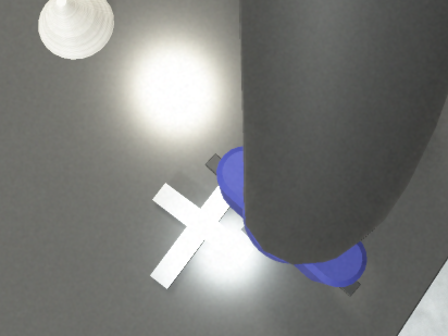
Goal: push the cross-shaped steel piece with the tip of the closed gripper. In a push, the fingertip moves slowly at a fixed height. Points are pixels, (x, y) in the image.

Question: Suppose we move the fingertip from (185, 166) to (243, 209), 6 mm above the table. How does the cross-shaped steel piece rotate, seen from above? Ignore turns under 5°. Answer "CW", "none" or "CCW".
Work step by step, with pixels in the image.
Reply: In the image, it goes mostly right.
The center of mass is at (203, 224).
The push's line passes above the center of mass.
Pushing right, above the center of mass, turns it clockwise.
Answer: CW
